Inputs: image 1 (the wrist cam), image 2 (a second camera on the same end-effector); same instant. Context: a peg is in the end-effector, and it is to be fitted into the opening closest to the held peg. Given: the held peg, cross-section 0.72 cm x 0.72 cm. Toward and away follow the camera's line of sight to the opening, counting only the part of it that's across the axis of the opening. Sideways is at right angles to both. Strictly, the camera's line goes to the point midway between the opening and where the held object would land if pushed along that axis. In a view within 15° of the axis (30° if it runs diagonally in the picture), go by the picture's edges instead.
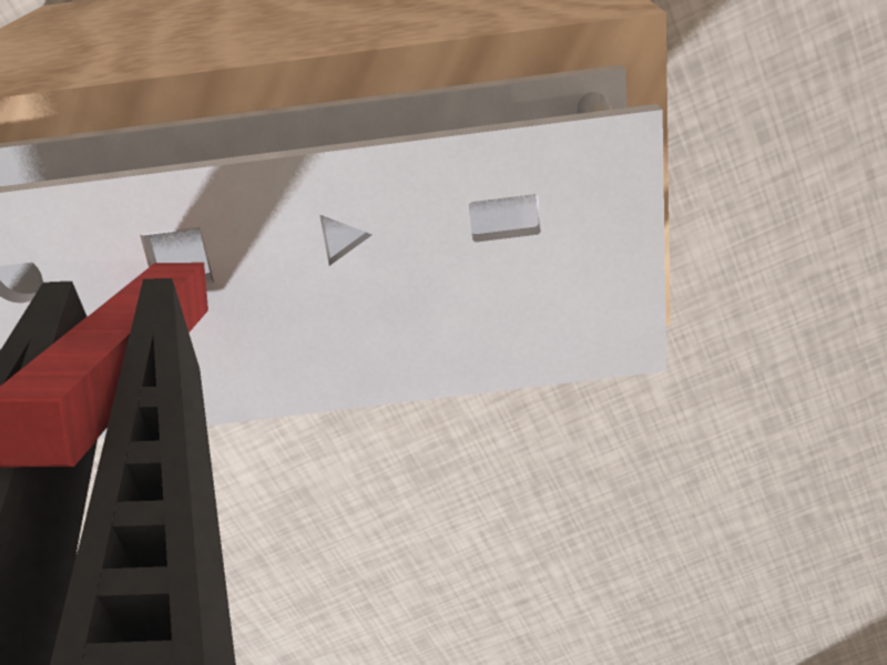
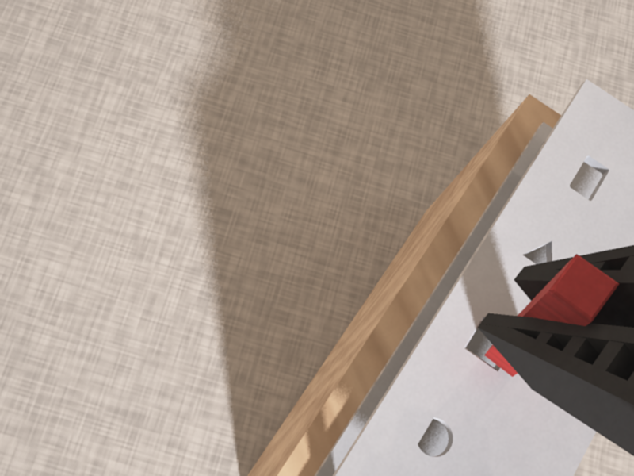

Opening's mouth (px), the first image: [177, 258]
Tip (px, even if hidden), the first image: [182, 286]
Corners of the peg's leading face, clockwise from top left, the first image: [158, 264], [202, 264], [206, 307], [162, 307]
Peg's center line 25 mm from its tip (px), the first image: [126, 340]
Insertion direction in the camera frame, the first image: [-0.03, -0.45, 0.89]
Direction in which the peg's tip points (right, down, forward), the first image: [0.03, -0.30, 0.95]
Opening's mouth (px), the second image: [490, 343]
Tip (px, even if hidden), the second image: [507, 353]
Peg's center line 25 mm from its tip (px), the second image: [536, 328]
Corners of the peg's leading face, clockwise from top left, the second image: [503, 332], [528, 351], [511, 374], [486, 355]
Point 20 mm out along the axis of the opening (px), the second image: [528, 329]
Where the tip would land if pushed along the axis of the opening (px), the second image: [506, 353]
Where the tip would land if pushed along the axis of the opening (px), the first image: [183, 283]
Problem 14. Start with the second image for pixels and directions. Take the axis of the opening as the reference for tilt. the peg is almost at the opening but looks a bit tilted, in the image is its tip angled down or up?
its tip is angled down.
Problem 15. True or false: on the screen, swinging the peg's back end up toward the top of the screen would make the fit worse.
True
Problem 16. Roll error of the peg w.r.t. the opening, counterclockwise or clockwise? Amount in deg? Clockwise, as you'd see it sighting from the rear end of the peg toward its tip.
Clockwise, 5.8°
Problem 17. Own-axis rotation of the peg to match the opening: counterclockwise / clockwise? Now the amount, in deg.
Counterclockwise, 5.8°
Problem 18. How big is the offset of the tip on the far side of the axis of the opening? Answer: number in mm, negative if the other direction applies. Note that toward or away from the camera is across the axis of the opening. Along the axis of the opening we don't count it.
2.4
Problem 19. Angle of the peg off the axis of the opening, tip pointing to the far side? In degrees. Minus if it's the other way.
7.9
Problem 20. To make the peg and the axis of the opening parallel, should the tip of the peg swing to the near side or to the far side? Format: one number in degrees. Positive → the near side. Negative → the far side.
7.9
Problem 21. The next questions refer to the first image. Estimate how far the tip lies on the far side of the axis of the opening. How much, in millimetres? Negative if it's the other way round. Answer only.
3.2
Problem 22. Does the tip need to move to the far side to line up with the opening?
No
